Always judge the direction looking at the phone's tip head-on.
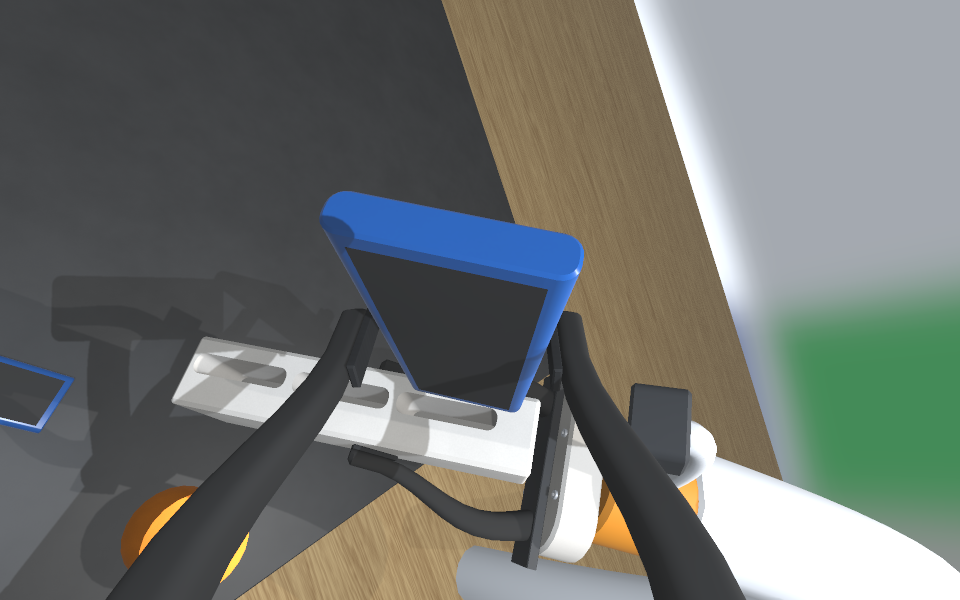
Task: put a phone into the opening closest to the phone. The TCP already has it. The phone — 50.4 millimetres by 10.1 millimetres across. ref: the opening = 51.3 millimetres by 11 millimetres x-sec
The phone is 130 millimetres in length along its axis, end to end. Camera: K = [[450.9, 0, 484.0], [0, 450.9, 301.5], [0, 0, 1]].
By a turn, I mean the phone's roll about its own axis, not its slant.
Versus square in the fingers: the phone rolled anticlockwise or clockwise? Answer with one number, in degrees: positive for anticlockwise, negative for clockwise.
11

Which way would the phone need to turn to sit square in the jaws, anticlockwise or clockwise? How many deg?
11 degrees clockwise
